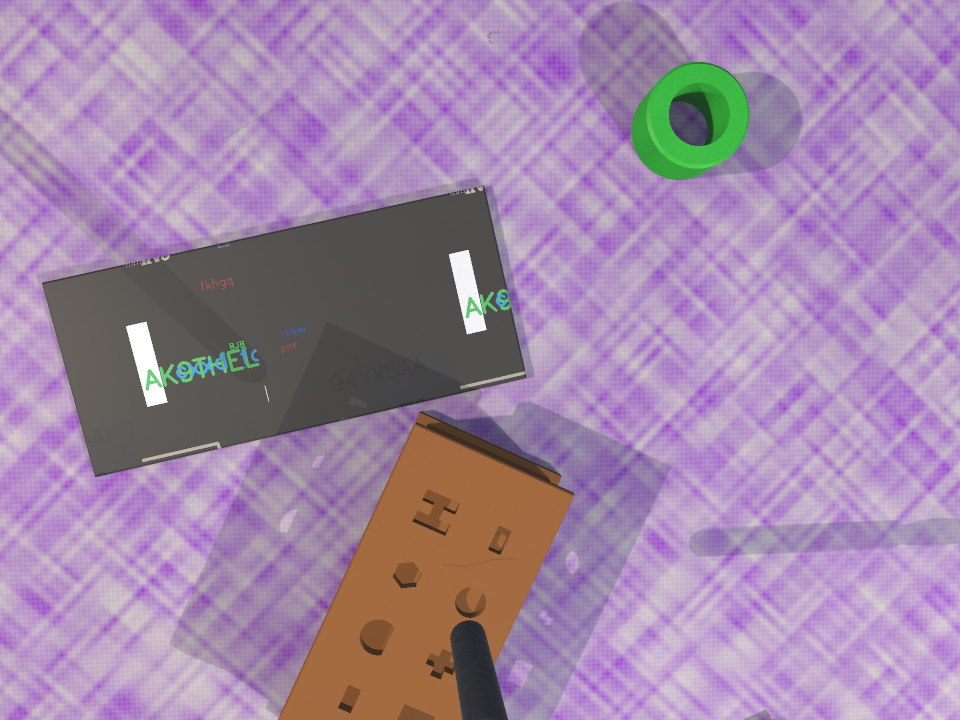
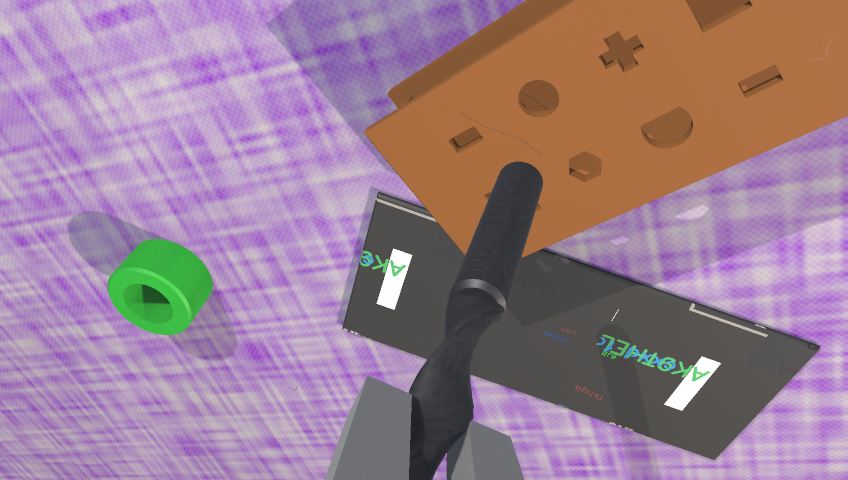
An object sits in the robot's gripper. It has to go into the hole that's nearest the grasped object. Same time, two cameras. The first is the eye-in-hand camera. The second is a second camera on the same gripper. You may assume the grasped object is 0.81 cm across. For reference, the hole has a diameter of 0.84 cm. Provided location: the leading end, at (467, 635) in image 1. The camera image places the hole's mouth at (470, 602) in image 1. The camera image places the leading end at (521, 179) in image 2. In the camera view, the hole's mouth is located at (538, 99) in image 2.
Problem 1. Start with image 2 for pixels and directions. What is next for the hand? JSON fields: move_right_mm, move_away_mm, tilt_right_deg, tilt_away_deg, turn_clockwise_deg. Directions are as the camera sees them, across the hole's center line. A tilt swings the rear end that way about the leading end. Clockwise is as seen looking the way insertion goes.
{"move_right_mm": 0.0, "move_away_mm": -3.8, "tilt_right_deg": 4, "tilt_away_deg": 3, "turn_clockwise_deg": 0}
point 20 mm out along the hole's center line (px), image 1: (473, 639)
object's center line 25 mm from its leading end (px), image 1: (481, 702)
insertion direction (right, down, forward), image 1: [-0.05, -0.06, 1.00]
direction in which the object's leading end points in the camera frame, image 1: [-0.12, -0.08, 0.99]
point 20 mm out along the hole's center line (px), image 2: (527, 147)
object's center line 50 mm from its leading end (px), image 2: (451, 374)
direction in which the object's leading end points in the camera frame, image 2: [0.27, -0.54, 0.79]
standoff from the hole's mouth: 25.0 mm
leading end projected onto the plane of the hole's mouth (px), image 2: (535, 115)
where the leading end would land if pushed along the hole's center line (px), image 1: (465, 589)

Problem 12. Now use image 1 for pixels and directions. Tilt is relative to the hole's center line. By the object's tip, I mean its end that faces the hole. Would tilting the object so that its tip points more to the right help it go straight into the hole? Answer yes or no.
yes

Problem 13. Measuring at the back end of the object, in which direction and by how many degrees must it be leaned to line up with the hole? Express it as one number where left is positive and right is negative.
+4°
